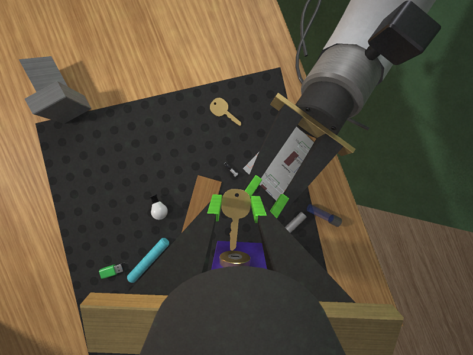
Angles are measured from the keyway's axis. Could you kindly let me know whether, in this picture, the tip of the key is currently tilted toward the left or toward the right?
The tip is tilted toward the left.

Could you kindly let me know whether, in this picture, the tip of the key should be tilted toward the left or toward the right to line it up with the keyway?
The tip should be tilted toward the right.

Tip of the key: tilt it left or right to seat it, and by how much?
Right by 3°

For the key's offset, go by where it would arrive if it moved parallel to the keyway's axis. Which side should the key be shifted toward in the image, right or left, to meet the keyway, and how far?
Right, 3.7 mm

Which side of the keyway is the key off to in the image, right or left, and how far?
Left, 3.7 mm
